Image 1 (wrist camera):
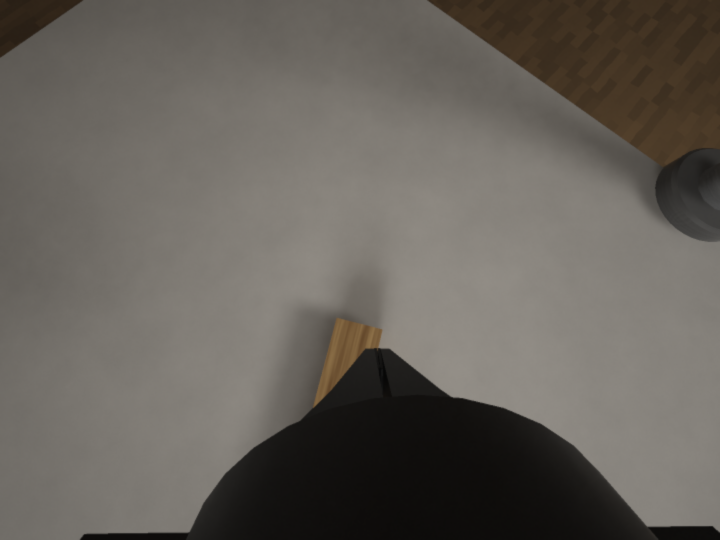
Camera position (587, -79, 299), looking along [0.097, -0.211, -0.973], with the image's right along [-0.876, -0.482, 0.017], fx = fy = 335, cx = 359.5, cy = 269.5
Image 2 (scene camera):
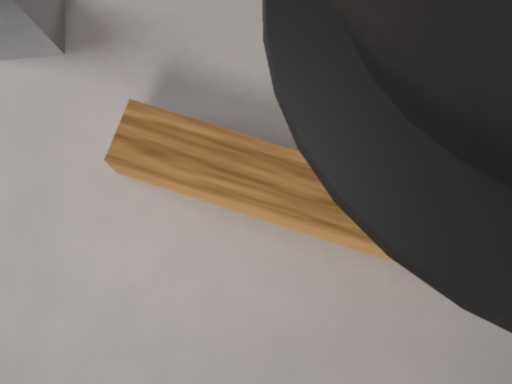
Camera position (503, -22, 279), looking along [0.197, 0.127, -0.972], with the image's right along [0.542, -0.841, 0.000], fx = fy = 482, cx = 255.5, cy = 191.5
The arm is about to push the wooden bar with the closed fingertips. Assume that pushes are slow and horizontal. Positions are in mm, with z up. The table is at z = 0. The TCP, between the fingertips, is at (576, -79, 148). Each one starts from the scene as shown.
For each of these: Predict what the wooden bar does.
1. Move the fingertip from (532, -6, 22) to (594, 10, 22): It slides, and turns clockwise by about 20° (seen from above).
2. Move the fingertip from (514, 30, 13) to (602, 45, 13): It slides, and turns clockwise by about 35° (seen from above).
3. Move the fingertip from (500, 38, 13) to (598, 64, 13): It slides, and turns clockwise by about 35° (seen from above).
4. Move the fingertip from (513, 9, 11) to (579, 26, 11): It slides, and turns clockwise by about 25° (seen from above).
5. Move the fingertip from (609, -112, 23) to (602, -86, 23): It slides along with almost no turn.
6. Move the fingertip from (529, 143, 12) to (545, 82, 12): It slides along with almost no turn.
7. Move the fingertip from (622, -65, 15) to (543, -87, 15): It slides, and turns clockwise by about 35° (seen from above).
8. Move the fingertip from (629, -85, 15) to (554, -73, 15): It slides, and turns clockwise by about 30° (seen from above).
